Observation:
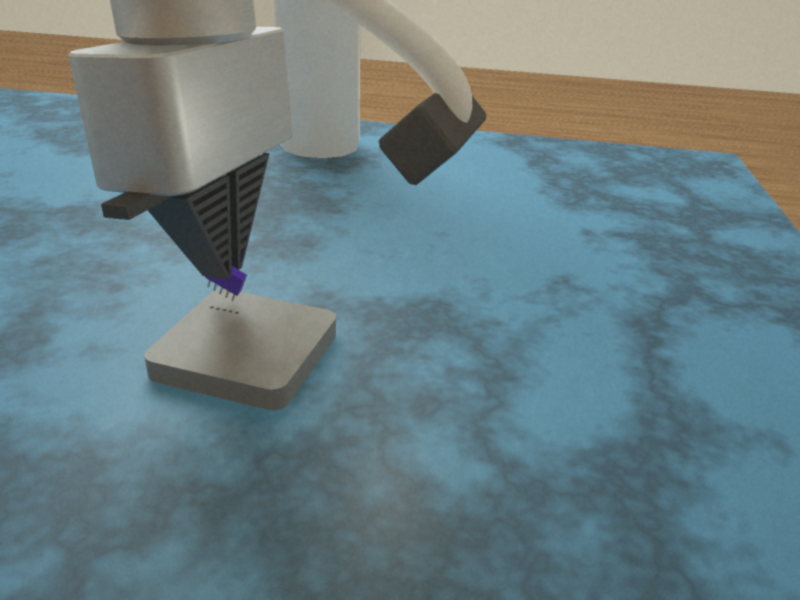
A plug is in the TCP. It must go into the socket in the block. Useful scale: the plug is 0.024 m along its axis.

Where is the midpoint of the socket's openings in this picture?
(224,309)
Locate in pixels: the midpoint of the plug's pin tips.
(220,293)
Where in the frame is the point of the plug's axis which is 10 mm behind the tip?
(223,283)
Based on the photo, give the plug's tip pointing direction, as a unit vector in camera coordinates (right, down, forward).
[-0.37, 0.51, 0.78]
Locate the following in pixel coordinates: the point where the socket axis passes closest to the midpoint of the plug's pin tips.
(223,301)
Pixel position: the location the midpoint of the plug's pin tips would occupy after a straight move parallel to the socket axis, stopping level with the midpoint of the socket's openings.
(221,301)
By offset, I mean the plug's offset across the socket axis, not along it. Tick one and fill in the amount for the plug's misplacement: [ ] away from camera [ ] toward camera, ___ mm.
Away from camera, 8.7 mm
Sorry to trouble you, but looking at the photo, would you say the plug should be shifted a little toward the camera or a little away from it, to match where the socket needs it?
toward
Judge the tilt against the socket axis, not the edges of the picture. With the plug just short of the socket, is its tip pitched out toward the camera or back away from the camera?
Back away from the camera
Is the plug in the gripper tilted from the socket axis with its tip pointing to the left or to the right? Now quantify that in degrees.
12° left
